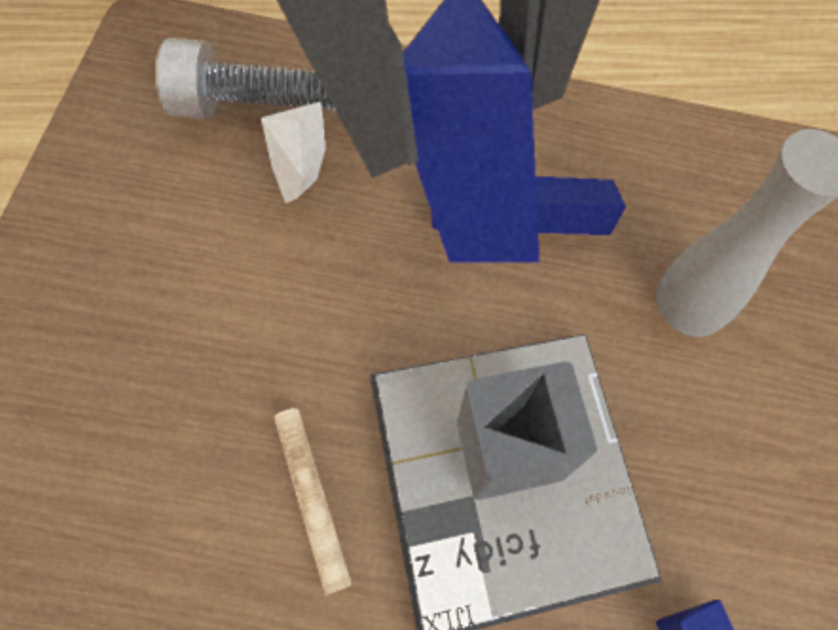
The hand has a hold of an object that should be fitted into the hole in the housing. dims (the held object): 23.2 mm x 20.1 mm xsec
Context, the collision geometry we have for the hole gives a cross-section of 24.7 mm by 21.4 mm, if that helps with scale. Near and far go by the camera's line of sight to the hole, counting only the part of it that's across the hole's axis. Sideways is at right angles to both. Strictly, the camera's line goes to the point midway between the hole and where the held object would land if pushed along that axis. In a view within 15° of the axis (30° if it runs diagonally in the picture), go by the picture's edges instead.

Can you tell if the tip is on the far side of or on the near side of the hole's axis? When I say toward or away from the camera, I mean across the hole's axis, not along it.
Far side

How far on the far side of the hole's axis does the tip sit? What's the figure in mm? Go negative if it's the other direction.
28

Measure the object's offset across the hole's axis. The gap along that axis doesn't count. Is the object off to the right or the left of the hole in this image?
The left

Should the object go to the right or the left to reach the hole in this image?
The right

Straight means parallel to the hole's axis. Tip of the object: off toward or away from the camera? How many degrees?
Away, 7.5°

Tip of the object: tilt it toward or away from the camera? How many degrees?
Toward, 7.5°

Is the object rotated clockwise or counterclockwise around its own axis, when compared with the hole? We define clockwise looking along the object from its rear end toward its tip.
Counterclockwise

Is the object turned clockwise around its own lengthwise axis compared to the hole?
No

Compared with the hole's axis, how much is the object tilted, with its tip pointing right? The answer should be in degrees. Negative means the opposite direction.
9.2

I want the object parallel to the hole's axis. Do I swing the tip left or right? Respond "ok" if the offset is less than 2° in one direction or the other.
Left

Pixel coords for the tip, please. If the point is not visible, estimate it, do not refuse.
(495, 240)

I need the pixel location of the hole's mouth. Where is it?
(531, 416)

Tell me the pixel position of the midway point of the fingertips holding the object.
(458, 122)

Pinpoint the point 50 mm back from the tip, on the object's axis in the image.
(475, 128)

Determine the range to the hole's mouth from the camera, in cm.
21.1 cm

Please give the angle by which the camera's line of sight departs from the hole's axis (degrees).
17.7°

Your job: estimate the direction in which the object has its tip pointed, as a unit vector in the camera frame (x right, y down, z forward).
[0.10, 0.34, 0.94]

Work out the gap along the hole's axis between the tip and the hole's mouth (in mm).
40 mm

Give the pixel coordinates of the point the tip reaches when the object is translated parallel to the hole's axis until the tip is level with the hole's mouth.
(480, 303)
